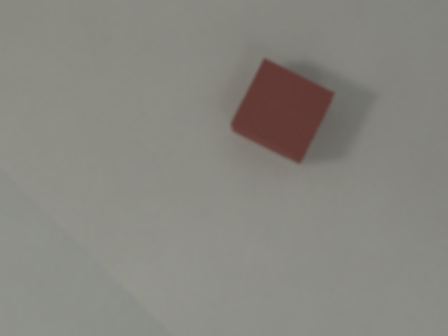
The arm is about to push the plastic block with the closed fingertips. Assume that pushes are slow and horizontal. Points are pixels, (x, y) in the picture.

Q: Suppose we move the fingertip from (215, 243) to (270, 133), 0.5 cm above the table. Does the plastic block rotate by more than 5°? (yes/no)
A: no
